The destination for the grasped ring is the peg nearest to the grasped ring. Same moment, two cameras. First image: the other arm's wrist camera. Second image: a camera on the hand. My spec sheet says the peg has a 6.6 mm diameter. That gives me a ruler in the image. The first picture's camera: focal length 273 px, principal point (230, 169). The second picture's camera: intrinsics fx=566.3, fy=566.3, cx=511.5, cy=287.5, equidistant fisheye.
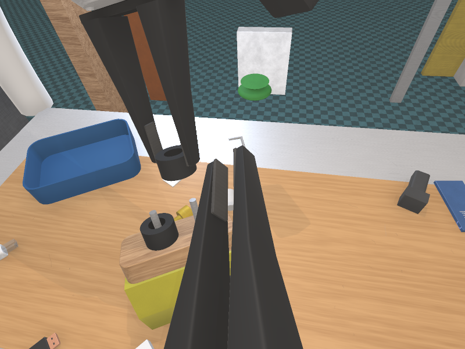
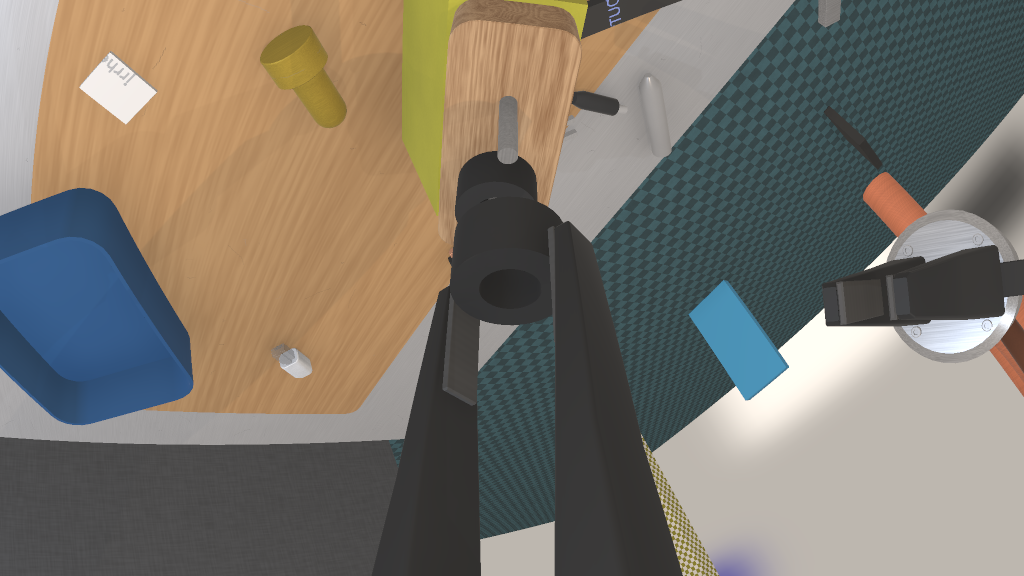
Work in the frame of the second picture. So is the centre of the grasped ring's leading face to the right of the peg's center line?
Yes

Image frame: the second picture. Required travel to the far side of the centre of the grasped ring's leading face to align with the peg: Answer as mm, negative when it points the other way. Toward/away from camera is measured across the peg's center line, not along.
-5

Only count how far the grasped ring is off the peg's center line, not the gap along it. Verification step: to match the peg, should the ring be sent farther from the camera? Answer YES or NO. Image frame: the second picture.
NO
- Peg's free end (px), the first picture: (192, 199)
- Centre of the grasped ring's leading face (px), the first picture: (179, 171)
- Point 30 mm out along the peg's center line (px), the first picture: (184, 172)
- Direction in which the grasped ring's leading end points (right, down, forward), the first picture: [0.17, 0.88, 0.45]
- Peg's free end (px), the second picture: (507, 156)
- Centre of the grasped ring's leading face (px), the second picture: (510, 238)
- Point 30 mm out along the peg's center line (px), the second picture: (507, 220)
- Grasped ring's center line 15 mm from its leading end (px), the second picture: (510, 278)
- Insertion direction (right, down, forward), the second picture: [0.00, -0.77, 0.64]
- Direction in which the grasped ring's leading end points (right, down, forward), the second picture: [0.00, -0.77, 0.64]
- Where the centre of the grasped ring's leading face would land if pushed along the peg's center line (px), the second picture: (510, 167)
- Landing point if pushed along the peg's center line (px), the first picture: (188, 202)
